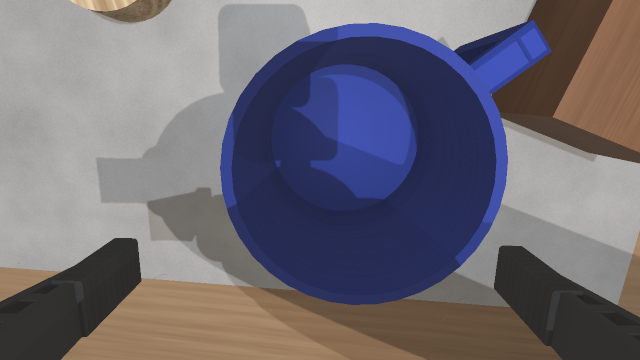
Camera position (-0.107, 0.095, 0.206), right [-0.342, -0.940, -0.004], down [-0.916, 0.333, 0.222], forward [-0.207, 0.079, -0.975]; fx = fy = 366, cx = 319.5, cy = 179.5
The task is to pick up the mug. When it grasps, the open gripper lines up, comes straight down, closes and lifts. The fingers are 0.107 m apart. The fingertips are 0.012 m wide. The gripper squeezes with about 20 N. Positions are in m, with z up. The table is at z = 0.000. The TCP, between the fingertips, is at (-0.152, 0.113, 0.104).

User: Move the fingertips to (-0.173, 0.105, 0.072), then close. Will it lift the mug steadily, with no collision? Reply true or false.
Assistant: false
